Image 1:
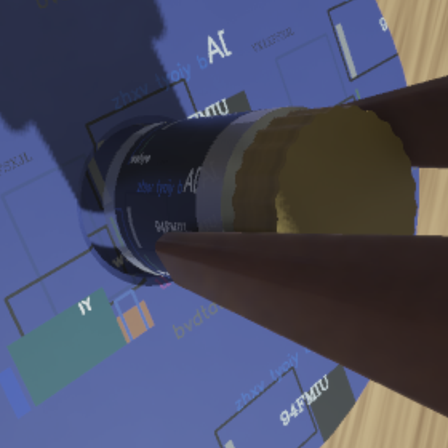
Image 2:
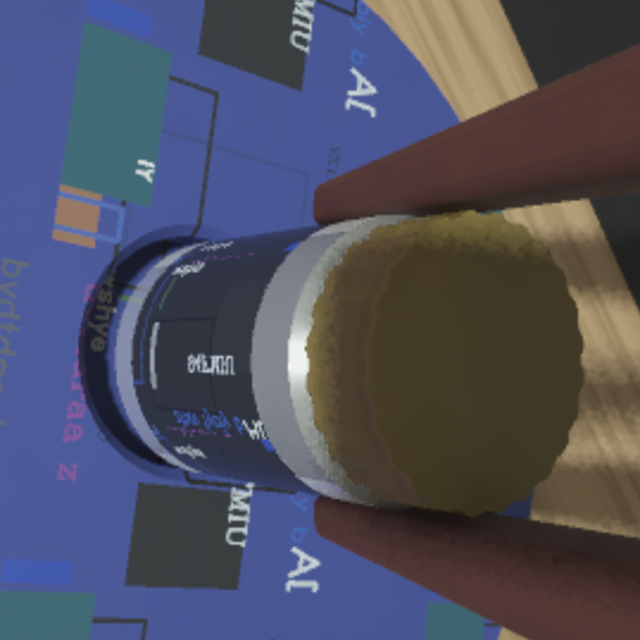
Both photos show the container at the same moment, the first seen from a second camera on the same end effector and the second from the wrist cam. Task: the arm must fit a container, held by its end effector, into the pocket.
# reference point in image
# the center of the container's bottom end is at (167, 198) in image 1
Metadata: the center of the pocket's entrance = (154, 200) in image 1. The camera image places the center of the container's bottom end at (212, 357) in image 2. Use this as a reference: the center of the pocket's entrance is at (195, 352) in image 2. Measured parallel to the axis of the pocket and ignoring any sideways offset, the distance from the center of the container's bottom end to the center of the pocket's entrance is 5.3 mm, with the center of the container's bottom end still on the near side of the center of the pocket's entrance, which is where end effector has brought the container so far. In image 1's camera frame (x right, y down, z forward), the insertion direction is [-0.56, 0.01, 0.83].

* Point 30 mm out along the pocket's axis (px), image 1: (223, 203)
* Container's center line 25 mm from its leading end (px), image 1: (226, 200)
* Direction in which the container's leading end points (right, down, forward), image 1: [-0.56, 0.00, 0.83]
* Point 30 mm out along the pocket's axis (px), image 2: (297, 354)
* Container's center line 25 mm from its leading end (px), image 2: (299, 359)
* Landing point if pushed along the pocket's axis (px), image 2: (196, 357)
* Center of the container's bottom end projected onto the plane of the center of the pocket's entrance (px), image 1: (156, 197)

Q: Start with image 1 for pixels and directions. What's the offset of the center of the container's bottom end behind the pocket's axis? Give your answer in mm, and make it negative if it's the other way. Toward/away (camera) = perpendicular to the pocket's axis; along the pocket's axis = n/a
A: 1
